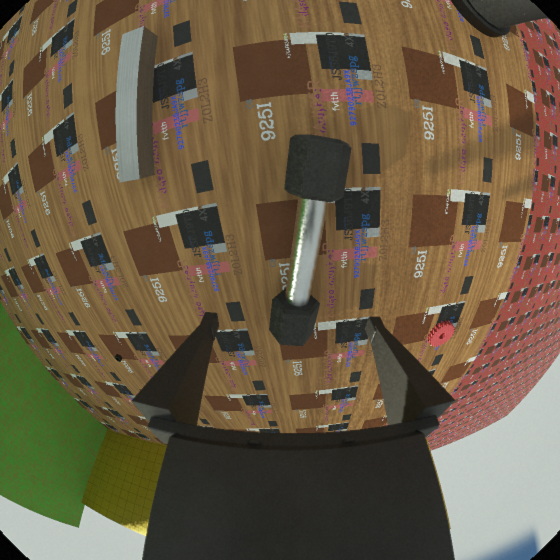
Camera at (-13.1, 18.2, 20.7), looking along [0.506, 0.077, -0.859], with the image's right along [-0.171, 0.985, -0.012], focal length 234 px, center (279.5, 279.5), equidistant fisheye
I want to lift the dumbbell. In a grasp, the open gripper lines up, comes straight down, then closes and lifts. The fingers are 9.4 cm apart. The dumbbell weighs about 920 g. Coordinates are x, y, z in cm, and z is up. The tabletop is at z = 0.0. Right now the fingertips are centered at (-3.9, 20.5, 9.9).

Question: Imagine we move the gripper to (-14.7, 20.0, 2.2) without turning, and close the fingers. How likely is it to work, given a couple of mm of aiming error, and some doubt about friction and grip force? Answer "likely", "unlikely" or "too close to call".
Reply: unlikely

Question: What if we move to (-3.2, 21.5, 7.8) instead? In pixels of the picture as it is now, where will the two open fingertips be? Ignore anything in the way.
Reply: (238, 309) and (366, 312)

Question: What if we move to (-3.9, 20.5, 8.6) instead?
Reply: (222, 306) and (361, 310)

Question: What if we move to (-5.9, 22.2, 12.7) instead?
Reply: (240, 331) and (419, 330)

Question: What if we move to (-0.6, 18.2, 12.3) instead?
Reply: (177, 373) and (322, 382)
